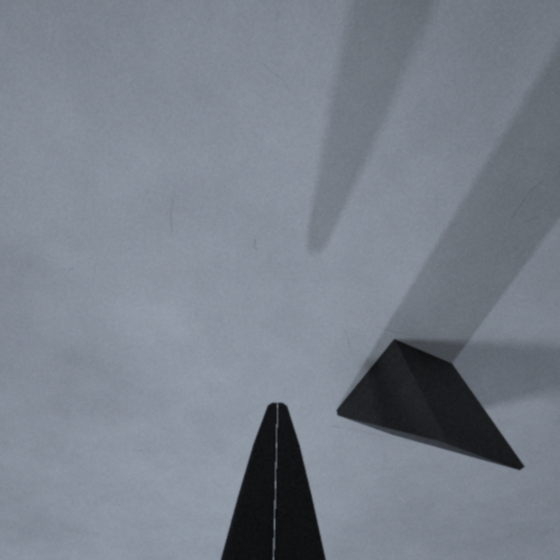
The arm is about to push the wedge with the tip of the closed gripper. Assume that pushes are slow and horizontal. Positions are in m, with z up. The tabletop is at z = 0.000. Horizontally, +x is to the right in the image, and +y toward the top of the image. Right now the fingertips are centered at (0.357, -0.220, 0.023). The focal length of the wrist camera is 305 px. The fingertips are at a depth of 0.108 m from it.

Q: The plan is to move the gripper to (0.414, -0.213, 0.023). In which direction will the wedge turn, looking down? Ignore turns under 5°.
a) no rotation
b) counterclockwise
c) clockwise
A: c
